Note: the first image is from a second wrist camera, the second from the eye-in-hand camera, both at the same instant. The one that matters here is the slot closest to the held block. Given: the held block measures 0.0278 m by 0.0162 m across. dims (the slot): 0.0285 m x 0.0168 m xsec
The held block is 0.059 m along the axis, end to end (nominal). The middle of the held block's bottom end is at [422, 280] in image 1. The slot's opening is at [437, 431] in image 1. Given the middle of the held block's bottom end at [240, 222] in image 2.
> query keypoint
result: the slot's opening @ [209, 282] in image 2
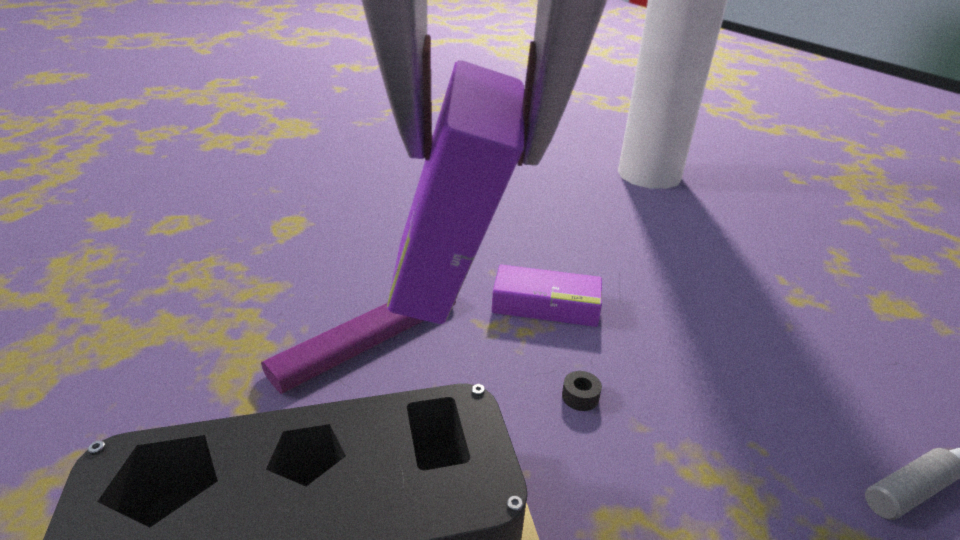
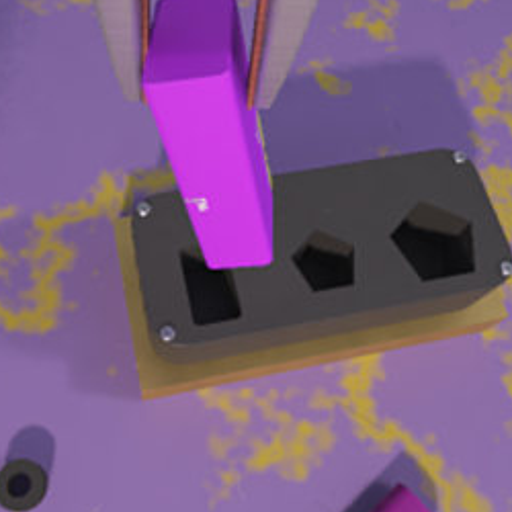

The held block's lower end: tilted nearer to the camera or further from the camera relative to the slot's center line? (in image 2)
Nearer
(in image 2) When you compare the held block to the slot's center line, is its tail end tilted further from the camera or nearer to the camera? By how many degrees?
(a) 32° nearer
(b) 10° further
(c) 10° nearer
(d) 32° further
b
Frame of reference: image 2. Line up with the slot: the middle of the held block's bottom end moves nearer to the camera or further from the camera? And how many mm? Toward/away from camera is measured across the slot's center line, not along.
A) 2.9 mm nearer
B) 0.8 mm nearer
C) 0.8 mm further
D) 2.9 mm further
D
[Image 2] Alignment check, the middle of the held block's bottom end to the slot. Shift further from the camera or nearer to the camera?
Further
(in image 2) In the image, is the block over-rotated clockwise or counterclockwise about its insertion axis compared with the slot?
clockwise
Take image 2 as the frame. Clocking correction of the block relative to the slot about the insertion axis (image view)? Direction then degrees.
CCW 14 deg
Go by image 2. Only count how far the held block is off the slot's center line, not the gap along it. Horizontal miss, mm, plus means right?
4.7 mm
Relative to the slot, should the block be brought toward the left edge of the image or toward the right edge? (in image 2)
It should be brought toward the left edge.
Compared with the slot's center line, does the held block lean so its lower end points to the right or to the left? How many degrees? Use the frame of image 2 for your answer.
Right, 18°
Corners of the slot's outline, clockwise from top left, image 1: [405, 403], [453, 395], [471, 462], [418, 471]
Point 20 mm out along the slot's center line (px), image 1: [436, 387]
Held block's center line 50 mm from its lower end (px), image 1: [475, 134]
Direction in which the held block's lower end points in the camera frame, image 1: [-0.30, 0.64, 0.70]
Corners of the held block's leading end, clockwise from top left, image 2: [214, 185], [270, 179], [270, 263], [208, 268]
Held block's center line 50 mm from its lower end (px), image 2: [199, 68]
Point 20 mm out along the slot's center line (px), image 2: [214, 261]
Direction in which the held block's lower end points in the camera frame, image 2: [0.21, 0.60, 0.77]
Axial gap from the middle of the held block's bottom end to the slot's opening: 57.8 mm
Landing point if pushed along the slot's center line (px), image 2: [221, 293]
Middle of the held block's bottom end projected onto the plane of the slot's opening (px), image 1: [425, 422]
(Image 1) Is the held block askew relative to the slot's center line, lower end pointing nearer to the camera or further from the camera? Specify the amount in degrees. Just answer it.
Further, 14°
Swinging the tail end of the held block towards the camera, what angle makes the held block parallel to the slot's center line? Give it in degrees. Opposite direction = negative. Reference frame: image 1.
-14
